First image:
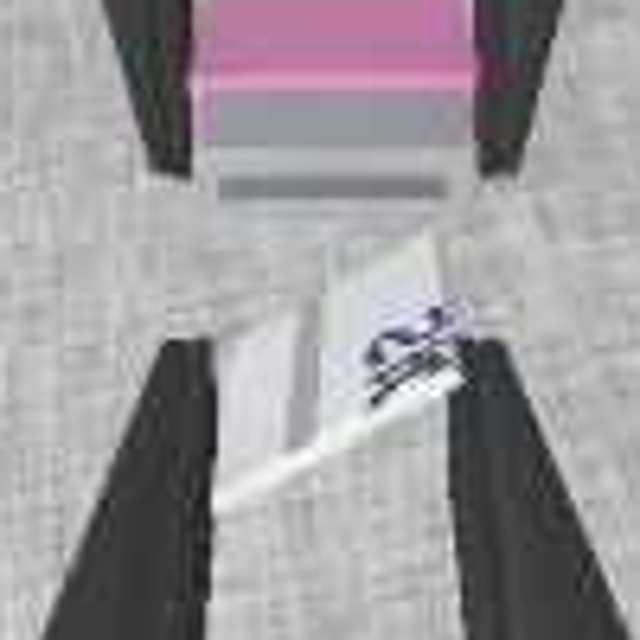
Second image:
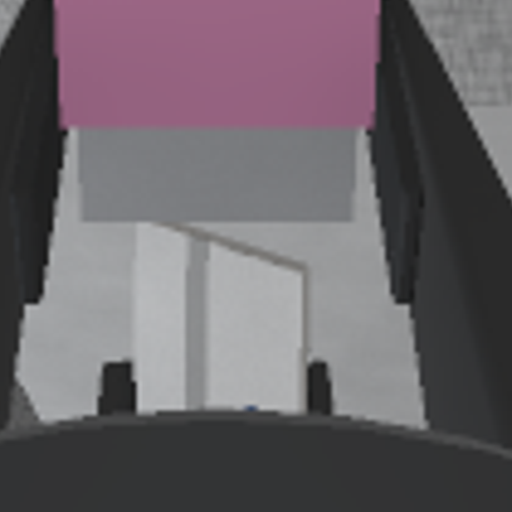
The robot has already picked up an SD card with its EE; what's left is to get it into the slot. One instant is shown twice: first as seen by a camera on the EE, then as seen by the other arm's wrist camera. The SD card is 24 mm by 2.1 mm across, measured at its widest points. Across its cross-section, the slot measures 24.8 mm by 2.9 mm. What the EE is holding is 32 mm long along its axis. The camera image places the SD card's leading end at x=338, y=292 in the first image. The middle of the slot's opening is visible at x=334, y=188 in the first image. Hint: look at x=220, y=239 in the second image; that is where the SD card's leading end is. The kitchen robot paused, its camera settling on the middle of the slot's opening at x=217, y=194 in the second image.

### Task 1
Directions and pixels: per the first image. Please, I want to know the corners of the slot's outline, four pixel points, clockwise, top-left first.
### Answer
x=221, y=177, x=448, y=176, x=447, y=199, x=222, y=200
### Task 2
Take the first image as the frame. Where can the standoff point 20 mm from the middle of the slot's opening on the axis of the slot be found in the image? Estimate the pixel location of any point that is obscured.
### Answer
x=335, y=303
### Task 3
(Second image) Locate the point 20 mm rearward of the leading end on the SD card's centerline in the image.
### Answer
x=217, y=393
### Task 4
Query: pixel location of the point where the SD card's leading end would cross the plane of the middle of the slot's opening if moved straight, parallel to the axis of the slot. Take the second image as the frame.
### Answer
x=220, y=163
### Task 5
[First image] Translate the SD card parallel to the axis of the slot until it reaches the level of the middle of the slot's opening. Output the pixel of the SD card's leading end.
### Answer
x=338, y=227
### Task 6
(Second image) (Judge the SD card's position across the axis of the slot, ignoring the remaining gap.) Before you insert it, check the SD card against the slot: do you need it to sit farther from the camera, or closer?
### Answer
Closer
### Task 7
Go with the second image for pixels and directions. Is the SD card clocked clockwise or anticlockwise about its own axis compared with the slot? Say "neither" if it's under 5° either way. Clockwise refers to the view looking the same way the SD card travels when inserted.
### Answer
Anticlockwise
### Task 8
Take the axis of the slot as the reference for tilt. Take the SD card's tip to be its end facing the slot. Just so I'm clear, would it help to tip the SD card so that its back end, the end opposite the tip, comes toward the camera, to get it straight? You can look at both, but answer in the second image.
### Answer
No
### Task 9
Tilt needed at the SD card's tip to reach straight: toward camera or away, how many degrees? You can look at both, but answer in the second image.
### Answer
Toward, 15.2°
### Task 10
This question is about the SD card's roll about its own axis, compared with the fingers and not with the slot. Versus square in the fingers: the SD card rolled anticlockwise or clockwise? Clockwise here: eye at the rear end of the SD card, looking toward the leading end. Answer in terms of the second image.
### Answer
Anticlockwise
